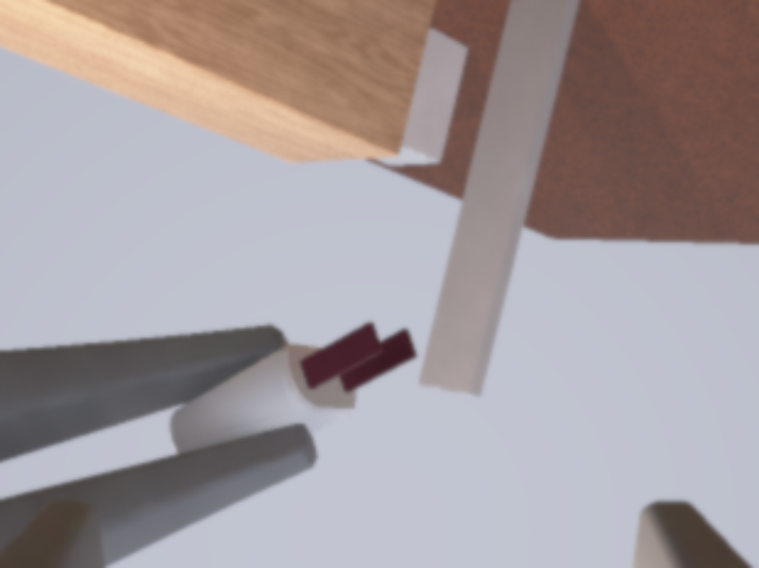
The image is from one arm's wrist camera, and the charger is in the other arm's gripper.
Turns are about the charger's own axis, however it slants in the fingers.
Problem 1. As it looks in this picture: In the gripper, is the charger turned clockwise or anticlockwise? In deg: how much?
Anticlockwise, 7.1°

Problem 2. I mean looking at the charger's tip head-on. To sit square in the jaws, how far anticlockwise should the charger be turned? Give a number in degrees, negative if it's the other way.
-7.1
